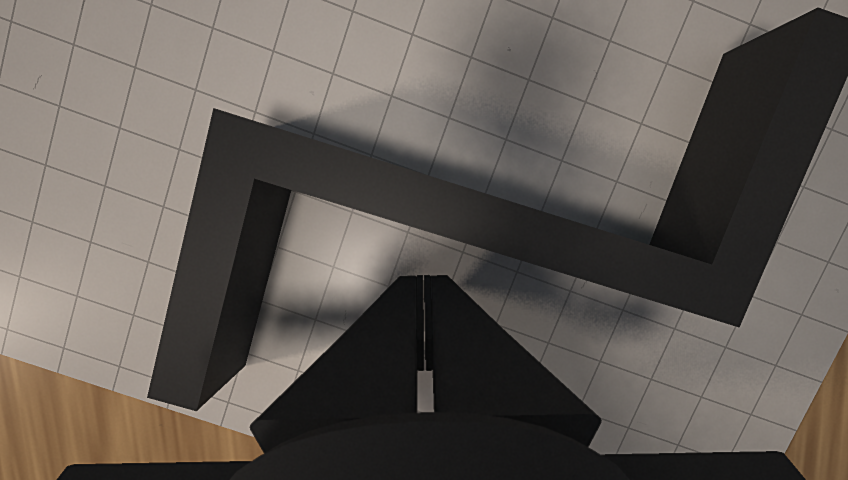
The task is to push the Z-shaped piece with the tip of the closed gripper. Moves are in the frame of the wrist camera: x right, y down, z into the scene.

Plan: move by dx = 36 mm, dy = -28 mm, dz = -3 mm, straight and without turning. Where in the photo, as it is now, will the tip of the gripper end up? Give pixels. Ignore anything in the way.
(541, 201)

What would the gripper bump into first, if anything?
The Z-shaped piece

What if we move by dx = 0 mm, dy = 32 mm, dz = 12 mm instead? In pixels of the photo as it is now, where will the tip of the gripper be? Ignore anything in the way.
(423, 375)

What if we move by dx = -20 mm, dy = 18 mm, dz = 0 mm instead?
(361, 346)

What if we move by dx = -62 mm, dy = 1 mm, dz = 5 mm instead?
(237, 290)

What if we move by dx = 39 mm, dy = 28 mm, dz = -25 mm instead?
(583, 419)

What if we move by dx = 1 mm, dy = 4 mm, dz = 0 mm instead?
(428, 304)
